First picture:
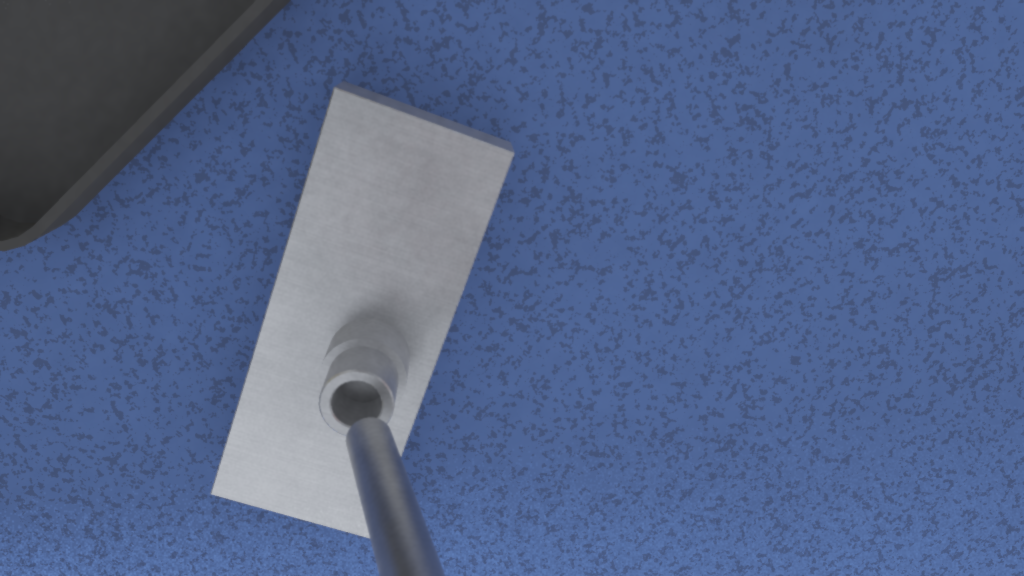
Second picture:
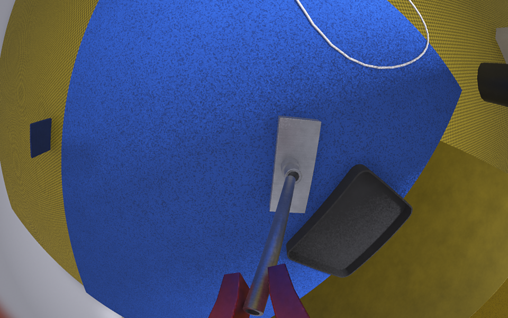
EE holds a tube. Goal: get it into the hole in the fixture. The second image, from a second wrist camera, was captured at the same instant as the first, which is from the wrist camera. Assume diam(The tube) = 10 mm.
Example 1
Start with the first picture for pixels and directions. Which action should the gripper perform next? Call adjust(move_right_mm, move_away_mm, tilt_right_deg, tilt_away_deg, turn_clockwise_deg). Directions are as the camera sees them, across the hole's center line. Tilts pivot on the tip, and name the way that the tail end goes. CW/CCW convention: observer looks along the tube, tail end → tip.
adjust(-4.4, -1.8, -13, 5, 0)
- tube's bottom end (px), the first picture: (368, 438)
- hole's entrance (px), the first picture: (356, 404)
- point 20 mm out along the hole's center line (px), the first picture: (345, 448)
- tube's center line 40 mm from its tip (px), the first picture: (401, 541)
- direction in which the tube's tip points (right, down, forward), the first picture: [-0.30, -0.28, 0.91]
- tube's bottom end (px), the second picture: (290, 180)
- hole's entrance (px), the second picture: (293, 177)
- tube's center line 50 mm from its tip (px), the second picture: (281, 214)
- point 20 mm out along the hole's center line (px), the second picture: (296, 186)
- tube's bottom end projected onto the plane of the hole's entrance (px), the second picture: (289, 175)
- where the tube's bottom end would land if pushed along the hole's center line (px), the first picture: (373, 415)
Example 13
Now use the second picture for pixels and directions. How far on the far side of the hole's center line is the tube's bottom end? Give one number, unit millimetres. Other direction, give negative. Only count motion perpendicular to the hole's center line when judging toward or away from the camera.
-3.0
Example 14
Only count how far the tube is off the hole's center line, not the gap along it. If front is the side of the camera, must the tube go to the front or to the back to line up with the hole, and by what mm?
To the back, 3.0 mm.
